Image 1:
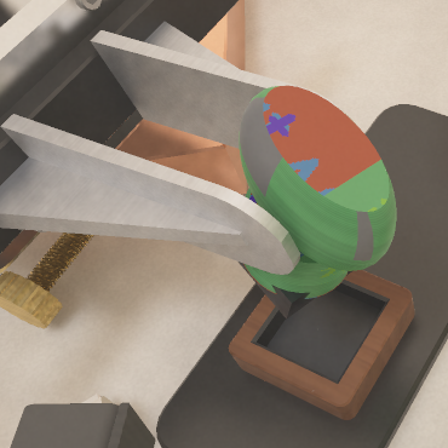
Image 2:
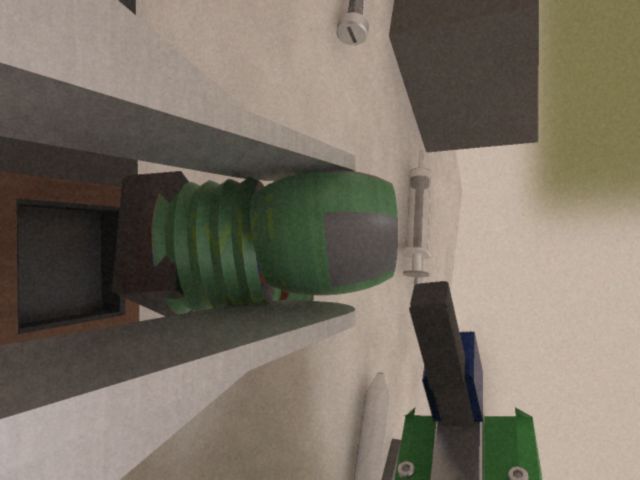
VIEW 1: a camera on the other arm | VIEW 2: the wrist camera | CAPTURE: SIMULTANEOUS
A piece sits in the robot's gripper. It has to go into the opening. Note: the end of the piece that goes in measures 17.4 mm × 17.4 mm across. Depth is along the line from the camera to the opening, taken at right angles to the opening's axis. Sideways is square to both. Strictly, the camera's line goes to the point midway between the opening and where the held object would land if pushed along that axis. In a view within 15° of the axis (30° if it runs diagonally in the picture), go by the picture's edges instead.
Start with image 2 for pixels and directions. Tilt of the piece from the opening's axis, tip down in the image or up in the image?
down

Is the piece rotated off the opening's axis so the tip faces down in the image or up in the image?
down

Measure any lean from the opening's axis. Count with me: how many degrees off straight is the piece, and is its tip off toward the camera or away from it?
22 degrees, toward the camera.

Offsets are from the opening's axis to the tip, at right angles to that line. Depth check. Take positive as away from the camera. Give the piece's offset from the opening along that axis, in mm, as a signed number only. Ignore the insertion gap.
-3.2

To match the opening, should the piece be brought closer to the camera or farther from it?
Farther

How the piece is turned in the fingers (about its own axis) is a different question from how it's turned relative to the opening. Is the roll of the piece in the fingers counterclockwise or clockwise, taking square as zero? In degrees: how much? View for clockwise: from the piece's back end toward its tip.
clockwise, 19°

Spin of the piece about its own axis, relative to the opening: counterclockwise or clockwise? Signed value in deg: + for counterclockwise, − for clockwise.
-18

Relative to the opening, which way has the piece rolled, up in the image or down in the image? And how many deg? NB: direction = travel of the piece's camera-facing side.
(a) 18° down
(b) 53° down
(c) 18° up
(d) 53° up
c
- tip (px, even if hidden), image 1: (293, 259)
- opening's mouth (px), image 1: (321, 320)
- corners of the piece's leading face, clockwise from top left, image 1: (229, 250), (299, 205), (354, 268), (286, 317)
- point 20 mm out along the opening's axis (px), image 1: (299, 269)
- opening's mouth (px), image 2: (77, 263)
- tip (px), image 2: (142, 251)
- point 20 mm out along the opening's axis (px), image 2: (165, 263)
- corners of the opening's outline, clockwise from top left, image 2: (21, 203), (121, 210), (122, 311), (22, 329)
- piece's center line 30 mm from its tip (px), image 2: (336, 237)
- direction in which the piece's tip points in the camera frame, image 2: [-1.00, 0.07, 0.04]
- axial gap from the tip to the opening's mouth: 18.5 mm
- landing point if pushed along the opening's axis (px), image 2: (60, 252)
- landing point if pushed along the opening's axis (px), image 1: (313, 307)
